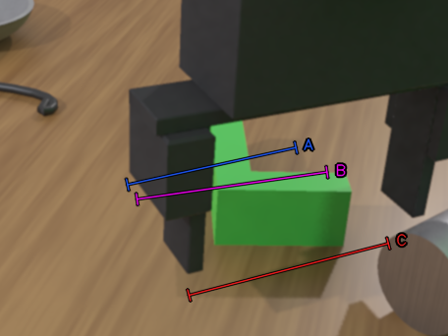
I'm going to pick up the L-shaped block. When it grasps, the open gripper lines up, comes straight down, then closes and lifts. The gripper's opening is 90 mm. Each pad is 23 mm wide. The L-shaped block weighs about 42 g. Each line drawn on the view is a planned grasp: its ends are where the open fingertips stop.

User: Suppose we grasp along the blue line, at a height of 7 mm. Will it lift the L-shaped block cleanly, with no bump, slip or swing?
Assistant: Yes.
